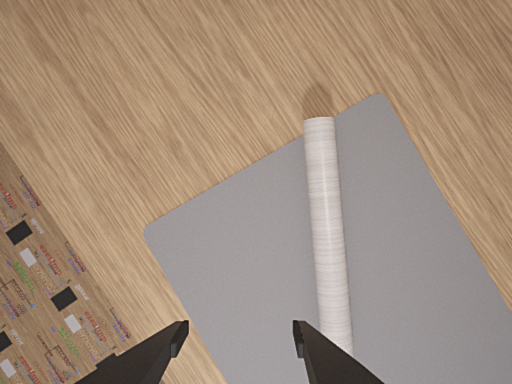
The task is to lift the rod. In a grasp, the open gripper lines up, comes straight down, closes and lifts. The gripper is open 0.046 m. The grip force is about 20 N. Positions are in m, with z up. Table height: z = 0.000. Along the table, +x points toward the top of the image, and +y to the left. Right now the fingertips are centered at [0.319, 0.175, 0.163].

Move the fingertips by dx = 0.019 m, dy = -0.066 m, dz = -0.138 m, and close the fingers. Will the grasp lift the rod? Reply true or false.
false

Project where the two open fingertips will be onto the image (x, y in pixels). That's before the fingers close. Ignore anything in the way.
[302, 240] and [357, 239]

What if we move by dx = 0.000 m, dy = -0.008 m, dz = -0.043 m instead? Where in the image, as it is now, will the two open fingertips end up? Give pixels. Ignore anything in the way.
[219, 296] and [300, 296]

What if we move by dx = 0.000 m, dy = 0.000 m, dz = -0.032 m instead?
[201, 303] and [287, 303]

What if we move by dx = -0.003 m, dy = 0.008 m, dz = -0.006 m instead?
[174, 327] and [274, 327]

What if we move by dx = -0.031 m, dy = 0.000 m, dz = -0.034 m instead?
[202, 359] and [286, 359]
